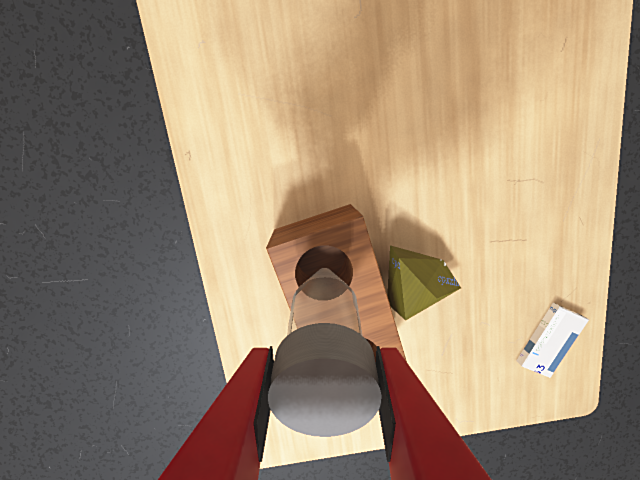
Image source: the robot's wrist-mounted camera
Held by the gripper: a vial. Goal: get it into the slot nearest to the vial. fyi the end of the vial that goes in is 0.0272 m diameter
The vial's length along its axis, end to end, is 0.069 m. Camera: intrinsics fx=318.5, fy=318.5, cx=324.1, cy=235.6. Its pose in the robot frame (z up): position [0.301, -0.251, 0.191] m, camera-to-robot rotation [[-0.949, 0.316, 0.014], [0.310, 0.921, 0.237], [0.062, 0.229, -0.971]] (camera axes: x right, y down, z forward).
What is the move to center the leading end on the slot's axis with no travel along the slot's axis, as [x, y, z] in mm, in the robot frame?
[0.3, 0.4, 0.0]
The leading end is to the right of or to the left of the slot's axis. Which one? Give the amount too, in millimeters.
right, 0.2 mm
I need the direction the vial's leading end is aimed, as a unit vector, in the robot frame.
[-0.12, -0.17, -0.98]
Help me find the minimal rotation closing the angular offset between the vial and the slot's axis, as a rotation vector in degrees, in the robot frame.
[10, -7, 0]
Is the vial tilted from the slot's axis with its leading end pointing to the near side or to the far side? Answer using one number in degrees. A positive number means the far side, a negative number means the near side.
-11
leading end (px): [324, 273]
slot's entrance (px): [324, 273]
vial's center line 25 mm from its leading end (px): [324, 305]
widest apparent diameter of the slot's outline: 58 px
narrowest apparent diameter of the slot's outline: 55 px
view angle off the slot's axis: 20 degrees
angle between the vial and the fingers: 0 degrees
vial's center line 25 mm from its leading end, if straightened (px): [328, 294]
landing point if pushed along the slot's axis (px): [324, 272]
